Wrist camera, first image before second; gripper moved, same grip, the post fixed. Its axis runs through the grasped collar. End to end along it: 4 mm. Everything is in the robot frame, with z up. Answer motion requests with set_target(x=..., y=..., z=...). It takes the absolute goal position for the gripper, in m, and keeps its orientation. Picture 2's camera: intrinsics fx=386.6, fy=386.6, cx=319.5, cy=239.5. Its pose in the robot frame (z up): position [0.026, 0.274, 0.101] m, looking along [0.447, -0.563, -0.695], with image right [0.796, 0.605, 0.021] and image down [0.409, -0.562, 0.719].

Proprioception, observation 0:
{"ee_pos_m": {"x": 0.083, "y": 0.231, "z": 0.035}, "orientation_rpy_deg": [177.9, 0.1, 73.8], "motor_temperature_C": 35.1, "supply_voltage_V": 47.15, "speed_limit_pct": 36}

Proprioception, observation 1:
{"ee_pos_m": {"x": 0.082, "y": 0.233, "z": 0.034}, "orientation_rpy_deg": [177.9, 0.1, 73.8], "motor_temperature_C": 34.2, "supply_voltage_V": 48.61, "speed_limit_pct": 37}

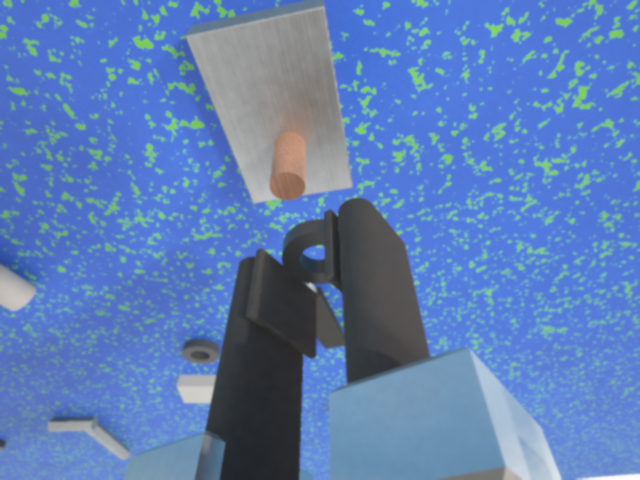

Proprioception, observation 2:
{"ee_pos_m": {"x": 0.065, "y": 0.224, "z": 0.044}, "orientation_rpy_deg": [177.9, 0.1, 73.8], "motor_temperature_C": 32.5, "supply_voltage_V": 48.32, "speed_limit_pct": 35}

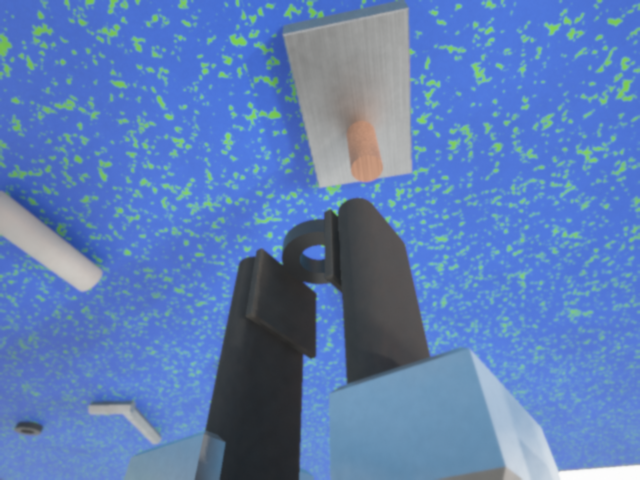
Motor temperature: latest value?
32.5 C
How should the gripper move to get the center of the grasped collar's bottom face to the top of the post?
set_target(x=0.070, y=0.237, z=0.026)
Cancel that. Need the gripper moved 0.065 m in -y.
set_target(x=0.065, y=0.159, z=0.044)
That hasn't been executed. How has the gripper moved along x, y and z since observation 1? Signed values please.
{"x": -0.017, "y": -0.009, "z": 0.010}
